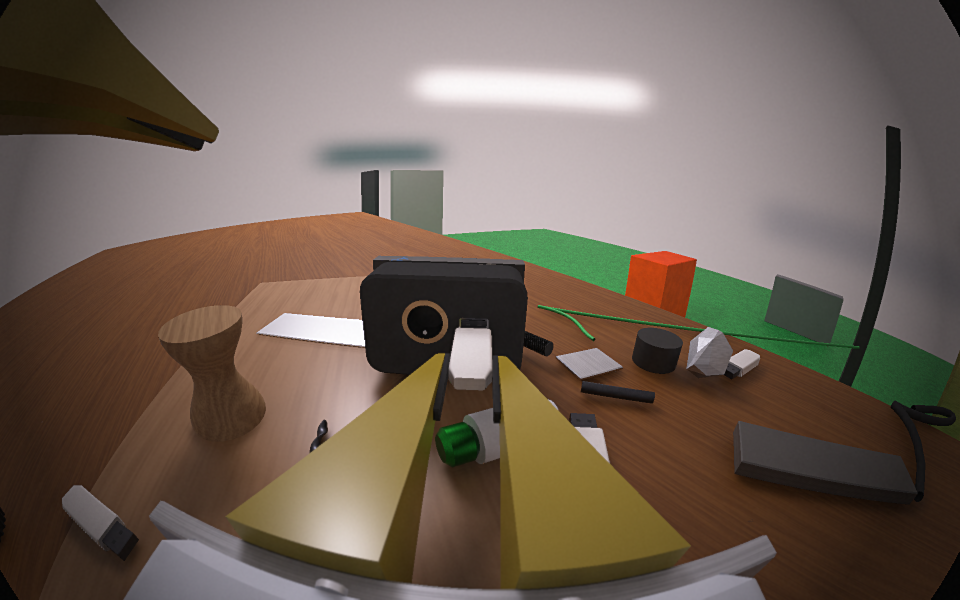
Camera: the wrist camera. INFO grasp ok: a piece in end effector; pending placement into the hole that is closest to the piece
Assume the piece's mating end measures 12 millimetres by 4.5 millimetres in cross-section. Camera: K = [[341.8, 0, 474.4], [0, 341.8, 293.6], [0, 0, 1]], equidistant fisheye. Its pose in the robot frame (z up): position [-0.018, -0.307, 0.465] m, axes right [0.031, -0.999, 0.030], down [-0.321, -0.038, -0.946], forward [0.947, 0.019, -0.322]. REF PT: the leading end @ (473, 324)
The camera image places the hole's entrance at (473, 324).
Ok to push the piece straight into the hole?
Yes. It's lined up and straight, so guide it straight in.

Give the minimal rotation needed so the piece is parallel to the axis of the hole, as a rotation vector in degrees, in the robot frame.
[0, 0, 0]

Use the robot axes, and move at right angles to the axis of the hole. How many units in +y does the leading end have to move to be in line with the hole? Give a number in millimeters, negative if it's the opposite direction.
0.0

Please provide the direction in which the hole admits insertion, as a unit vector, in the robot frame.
[1.00, 0.00, 0.00]
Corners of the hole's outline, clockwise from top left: (461, 319), (487, 320), (486, 329), (460, 328)
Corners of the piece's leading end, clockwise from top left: (461, 319), (486, 320), (486, 329), (461, 328)
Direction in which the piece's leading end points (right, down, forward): [0.03, -0.32, 0.95]
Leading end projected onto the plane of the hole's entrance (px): (473, 324)
